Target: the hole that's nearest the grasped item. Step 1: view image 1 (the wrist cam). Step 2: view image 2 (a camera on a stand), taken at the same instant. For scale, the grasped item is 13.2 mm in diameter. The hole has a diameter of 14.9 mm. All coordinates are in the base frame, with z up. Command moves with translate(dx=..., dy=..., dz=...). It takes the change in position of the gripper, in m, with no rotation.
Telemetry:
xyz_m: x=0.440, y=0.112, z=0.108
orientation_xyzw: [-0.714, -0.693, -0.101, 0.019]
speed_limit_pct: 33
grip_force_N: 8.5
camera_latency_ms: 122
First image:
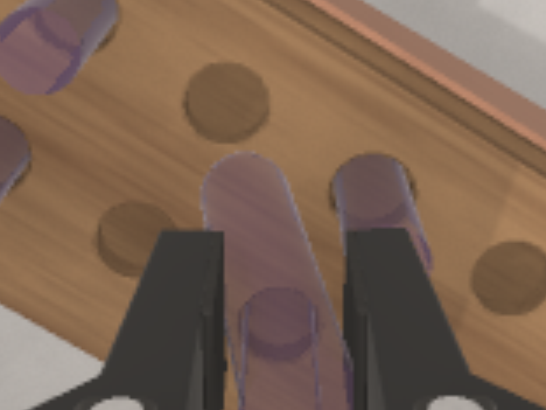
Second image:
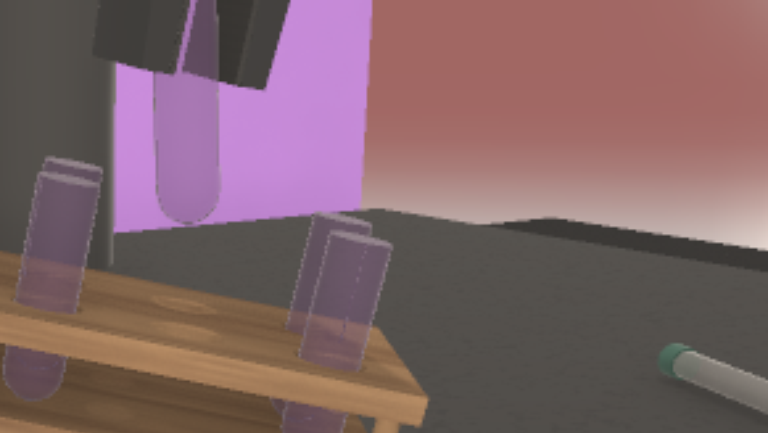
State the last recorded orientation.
[-0.714, -0.693, -0.101, 0.019]

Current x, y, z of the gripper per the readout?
x=0.440, y=0.112, z=0.108
